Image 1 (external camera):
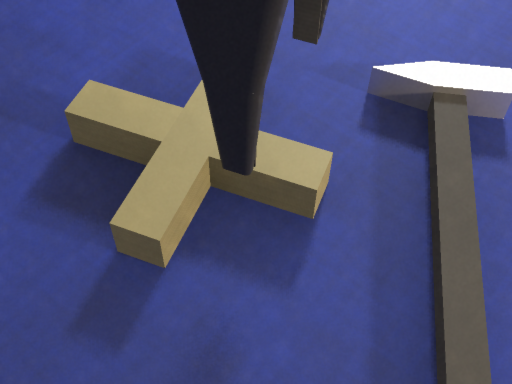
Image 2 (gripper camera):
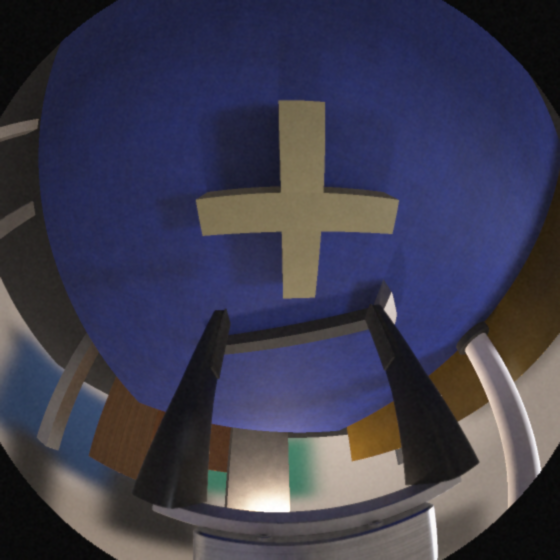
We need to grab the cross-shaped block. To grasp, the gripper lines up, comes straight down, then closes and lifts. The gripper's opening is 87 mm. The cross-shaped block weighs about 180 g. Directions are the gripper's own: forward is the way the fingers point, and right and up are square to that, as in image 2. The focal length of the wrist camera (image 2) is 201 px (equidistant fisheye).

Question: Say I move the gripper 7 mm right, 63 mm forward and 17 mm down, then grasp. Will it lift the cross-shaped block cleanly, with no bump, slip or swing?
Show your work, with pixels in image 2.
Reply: Open fingertips: [252, 278] and [347, 276]
Their height above the table: 12 mm
Way in: clear.
The fingers overlap it by 14 mm from their tips.
Width at the pads: 27 mm
Once gripped, the pads press on it head-on.
Weight: about 180 g
Center of mass: [300, 207], 64 mm horizontally from the middle of where it's gripped
The pads can hold that.
Answer: Yes

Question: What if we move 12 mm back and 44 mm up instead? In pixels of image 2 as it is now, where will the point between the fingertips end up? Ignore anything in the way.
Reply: [305, 262]

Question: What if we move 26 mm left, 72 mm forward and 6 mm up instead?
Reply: [262, 251]
